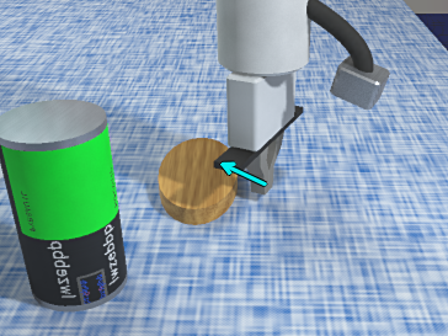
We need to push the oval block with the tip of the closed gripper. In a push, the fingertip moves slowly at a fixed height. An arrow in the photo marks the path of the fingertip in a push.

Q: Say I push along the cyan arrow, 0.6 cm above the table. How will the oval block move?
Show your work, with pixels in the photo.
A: The push goes from (264, 184) to (222, 164).
In the photo, it goes mostly left.
The center of mass is at (198, 177).
The push's line passes above the center of mass.
Pushing left, above the center of mass, turns it counterclockwise.
Answer: It slides, and turns counterclockwise by about 20° (seen from above).
